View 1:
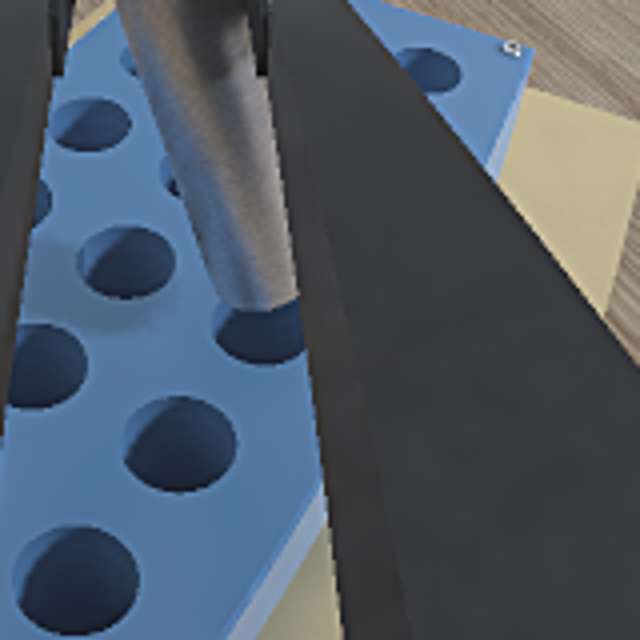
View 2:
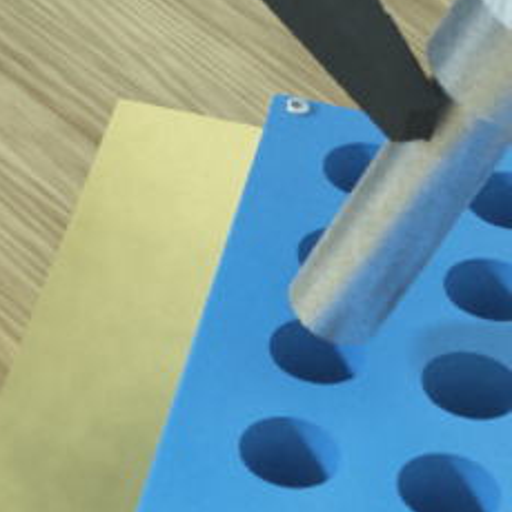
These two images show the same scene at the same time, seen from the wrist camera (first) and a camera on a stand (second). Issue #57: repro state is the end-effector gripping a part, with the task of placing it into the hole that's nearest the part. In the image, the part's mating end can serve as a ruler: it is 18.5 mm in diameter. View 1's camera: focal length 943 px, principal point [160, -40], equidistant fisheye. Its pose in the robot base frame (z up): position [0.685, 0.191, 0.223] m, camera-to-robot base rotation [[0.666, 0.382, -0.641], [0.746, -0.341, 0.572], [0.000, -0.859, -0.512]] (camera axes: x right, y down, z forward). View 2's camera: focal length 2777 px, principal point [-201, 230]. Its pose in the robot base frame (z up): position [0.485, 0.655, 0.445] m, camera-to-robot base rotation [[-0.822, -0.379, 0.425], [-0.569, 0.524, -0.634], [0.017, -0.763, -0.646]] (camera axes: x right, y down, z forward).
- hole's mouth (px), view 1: [263, 323]
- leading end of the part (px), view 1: [267, 279]
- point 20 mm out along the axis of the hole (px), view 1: [272, 251]
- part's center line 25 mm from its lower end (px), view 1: [232, 167]
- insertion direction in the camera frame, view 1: [0.00, 0.86, 0.51]
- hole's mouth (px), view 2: [318, 350]
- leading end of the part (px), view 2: [329, 315]
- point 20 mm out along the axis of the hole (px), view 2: [333, 272]
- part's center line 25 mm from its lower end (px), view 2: [390, 226]
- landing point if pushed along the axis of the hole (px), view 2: [321, 356]
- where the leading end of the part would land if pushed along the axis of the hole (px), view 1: [262, 316]

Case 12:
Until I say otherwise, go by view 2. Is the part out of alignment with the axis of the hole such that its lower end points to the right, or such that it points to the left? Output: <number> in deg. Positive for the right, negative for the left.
-18

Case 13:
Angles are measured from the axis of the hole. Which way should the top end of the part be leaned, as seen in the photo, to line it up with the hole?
Left

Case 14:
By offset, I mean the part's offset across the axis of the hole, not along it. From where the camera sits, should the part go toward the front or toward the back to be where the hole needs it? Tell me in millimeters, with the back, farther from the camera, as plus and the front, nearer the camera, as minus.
+1 mm
